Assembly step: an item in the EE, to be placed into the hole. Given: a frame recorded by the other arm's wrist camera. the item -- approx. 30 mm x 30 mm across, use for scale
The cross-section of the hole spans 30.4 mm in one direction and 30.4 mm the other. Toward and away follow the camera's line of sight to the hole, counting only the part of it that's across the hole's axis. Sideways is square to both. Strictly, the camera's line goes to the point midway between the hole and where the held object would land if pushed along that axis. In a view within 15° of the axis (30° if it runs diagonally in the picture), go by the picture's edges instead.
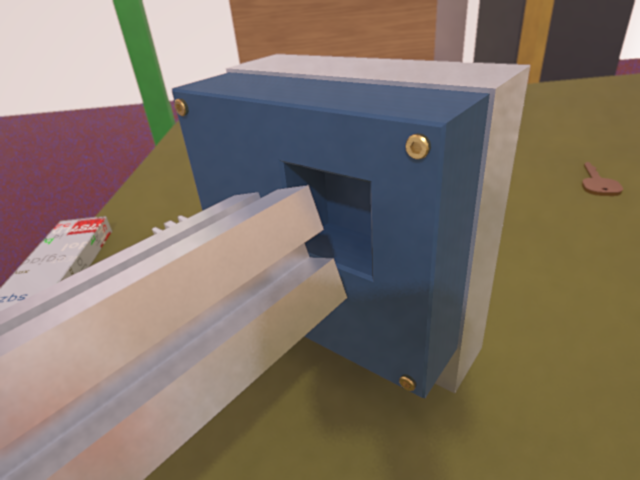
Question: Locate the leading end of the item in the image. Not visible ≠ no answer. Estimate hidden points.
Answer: [287, 243]

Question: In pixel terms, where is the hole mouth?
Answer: [325, 220]

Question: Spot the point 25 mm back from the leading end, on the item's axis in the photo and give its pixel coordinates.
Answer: [212, 293]

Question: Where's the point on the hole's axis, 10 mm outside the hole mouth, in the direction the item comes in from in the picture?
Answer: [304, 236]

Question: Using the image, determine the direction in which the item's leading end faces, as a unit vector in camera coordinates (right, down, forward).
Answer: [0.63, -0.44, 0.63]

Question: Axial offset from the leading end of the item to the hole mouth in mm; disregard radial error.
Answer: 17.8 mm

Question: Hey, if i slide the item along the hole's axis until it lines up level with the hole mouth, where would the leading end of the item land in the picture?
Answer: [328, 215]

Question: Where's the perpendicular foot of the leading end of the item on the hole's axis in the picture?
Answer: [285, 249]

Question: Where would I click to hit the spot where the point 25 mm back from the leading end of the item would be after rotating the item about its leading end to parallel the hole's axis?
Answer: [214, 295]

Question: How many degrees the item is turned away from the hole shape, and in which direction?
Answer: 19° counterclockwise

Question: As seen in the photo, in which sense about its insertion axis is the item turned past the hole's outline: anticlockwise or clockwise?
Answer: anticlockwise

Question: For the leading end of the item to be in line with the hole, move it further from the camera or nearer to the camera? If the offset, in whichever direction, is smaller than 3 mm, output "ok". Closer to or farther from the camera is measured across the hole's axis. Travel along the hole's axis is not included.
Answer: ok

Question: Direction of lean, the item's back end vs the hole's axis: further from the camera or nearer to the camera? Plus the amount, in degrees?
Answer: 0°

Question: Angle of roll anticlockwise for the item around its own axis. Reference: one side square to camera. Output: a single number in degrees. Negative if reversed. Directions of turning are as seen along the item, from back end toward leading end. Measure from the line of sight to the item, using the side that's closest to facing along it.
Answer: -21

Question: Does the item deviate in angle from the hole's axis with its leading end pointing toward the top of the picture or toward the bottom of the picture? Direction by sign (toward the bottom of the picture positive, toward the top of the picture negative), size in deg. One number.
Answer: +2

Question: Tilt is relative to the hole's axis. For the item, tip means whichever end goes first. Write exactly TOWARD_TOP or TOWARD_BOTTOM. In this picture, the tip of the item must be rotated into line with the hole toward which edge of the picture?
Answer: TOWARD_TOP
